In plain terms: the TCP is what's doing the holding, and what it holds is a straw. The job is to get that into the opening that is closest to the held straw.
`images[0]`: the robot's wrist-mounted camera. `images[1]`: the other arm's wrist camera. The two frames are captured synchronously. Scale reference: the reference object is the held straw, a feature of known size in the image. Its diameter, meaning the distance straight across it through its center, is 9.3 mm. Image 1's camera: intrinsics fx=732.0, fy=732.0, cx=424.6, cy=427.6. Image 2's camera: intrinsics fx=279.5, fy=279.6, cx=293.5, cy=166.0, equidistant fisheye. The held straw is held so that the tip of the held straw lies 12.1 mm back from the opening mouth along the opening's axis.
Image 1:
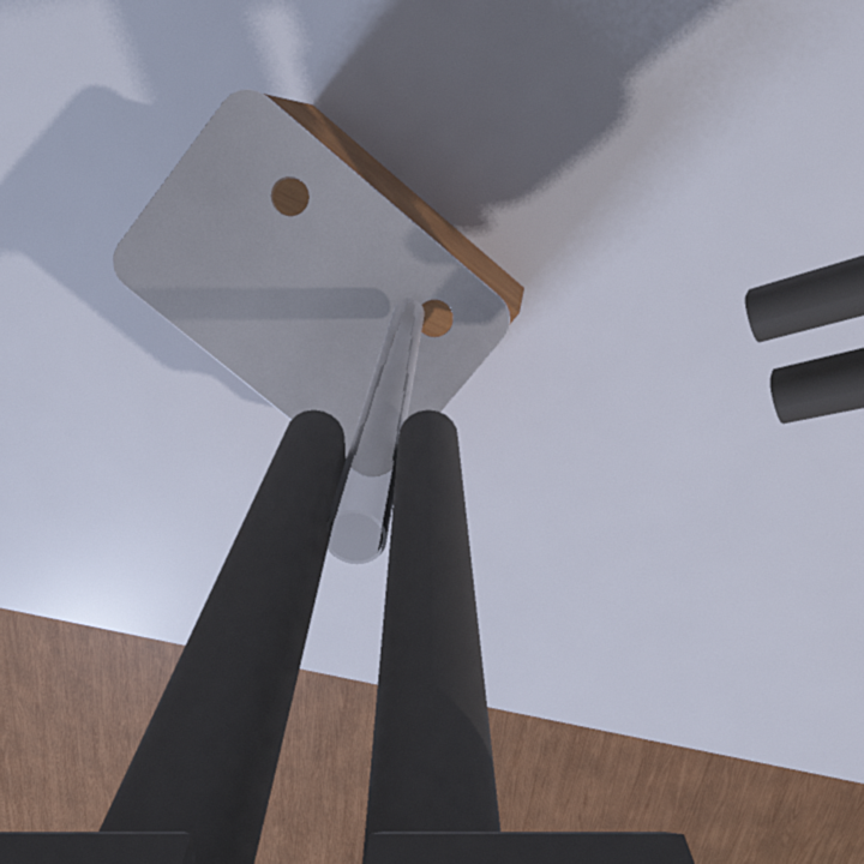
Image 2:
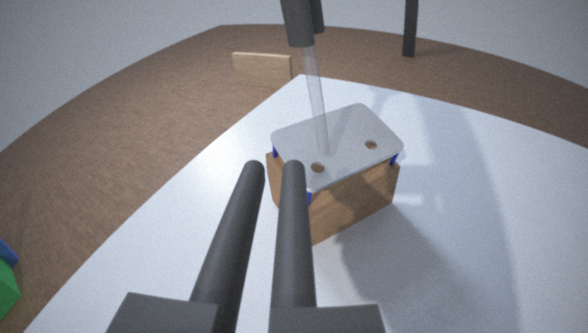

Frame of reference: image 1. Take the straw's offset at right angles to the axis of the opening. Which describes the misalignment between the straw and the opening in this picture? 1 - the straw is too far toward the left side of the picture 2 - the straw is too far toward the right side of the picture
1
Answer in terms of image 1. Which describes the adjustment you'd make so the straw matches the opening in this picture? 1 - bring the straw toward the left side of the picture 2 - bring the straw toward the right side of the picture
2
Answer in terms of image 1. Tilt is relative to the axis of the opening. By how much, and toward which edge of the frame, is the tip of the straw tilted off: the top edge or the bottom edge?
14° toward the top edge
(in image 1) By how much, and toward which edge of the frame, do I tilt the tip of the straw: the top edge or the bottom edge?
14° toward the bottom edge
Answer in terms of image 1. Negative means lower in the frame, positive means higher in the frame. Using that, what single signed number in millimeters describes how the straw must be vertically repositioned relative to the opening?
-1.8 mm
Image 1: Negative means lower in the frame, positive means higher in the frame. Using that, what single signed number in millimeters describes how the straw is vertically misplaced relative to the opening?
+1.8 mm
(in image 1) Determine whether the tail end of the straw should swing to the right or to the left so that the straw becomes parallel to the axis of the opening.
right
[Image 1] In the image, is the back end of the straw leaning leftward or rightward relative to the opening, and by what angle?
Leftward, 2°
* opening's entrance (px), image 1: (434, 318)
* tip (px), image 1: (408, 313)
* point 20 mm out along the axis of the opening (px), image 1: (434, 320)
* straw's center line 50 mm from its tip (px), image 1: (395, 368)
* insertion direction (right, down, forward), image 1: [0.01, -0.17, 0.98]
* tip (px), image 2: (324, 151)
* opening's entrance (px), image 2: (317, 167)
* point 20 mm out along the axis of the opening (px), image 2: (320, 151)
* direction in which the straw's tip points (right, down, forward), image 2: [0.18, 0.70, 0.70]
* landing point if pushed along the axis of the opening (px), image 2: (322, 161)
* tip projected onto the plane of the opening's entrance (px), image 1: (409, 312)
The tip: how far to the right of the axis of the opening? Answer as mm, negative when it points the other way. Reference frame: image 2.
3.1
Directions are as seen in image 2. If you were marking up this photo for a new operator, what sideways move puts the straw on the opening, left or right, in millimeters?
Left, 3.1 mm
